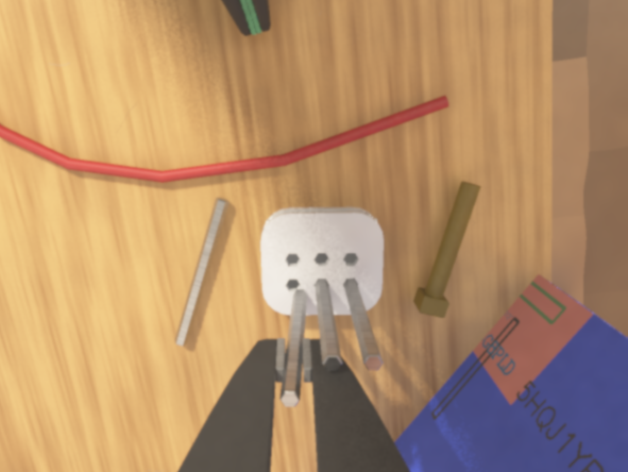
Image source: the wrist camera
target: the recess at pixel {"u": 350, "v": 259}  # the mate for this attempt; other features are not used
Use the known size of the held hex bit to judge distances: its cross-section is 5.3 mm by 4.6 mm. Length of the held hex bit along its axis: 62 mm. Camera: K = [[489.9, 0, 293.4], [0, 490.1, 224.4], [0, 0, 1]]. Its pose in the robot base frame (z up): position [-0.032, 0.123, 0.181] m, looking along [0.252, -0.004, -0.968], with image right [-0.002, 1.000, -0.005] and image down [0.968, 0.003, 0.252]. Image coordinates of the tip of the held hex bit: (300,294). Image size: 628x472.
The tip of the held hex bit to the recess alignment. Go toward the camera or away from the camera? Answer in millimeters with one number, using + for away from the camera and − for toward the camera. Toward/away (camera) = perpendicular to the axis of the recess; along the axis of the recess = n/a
-10.4
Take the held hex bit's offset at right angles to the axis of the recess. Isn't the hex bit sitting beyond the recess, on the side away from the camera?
Yes
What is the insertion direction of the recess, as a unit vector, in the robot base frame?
[0.00, 0.00, -1.00]
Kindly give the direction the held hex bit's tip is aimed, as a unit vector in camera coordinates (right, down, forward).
[0.06, -0.30, 0.95]
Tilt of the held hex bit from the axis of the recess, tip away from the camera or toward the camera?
Toward
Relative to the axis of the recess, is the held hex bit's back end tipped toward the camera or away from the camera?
Away
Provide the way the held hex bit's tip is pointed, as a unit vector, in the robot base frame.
[-0.05, 0.05, -1.00]
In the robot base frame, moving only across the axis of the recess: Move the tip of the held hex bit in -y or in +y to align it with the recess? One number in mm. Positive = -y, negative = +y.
-18.6
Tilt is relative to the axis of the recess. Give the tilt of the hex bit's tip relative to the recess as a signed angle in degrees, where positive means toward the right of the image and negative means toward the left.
+3.3°
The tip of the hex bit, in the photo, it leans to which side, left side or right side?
right
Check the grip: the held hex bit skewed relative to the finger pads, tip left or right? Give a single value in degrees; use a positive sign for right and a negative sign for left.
+3.2
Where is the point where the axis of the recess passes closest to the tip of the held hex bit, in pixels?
(351,259)
